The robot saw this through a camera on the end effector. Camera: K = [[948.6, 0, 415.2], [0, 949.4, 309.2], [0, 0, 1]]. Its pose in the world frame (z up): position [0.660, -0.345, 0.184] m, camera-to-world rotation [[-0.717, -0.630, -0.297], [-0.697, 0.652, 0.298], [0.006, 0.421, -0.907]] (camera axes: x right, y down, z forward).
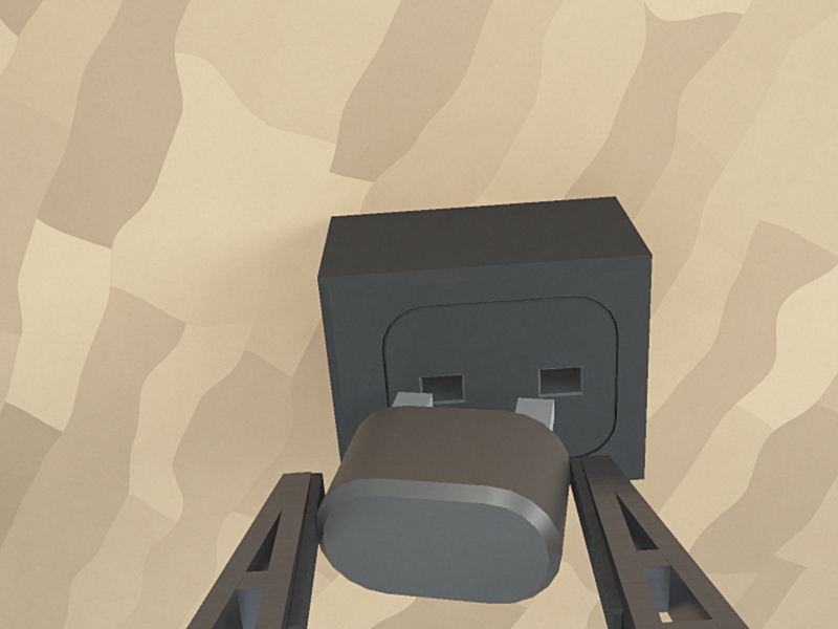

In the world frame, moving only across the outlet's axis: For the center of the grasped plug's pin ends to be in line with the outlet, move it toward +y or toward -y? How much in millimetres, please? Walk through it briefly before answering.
Move to the right ≈ 5.2 mm, along [-0.60, -0.80, 0.00]
Move away from the viewer ≈ -0.3 mm, along [-0.80, 0.60, 0.00]
y: 5.2 × -0.8 + -0.3 × 0.6 = -4.3 mm
So: 4.3 mm -y
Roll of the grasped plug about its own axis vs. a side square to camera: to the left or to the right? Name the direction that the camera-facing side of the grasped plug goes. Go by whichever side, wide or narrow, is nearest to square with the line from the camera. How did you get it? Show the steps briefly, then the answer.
Across its leading end, its midline runs from (399,400) to (554,407)
Square to the camera, that would run from (401,381) to (551,426)
So it's rolled about 16° to the left
So: Left
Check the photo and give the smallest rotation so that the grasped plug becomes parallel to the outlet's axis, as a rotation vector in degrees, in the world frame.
[9, -8, 0]
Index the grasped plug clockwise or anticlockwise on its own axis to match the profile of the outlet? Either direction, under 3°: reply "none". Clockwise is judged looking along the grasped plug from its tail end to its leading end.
none
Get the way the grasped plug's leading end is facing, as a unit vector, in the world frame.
[-0.14, -0.16, -0.98]
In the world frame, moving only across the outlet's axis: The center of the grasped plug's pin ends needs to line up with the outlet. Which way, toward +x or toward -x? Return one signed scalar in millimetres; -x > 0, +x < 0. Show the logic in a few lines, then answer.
Move to the right ≈ 5.2 mm, along [-0.60, -0.80, 0.00]
Move away from the viewer ≈ -0.3 mm, along [-0.80, 0.60, 0.00]
x: 5.2 × -0.6 + -0.3 × -0.8 = -2.9 mm
So: +2.9
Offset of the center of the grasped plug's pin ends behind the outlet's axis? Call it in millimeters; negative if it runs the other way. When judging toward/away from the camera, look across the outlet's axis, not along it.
+0.3
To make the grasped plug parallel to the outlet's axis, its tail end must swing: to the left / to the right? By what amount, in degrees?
12° right
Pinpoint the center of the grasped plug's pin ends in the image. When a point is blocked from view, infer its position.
(475,403)
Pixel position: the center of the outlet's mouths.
(501,385)
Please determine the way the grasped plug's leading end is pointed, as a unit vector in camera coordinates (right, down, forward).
[0.20, -0.42, 0.88]
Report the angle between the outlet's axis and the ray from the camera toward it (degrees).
30
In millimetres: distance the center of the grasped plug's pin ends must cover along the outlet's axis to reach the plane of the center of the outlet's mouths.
4.6 mm
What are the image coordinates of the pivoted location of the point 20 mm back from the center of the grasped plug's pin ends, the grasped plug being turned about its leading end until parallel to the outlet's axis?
(483,466)
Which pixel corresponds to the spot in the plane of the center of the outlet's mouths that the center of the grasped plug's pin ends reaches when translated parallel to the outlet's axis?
(474,391)
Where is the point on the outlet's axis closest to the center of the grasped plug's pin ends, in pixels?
(503,398)
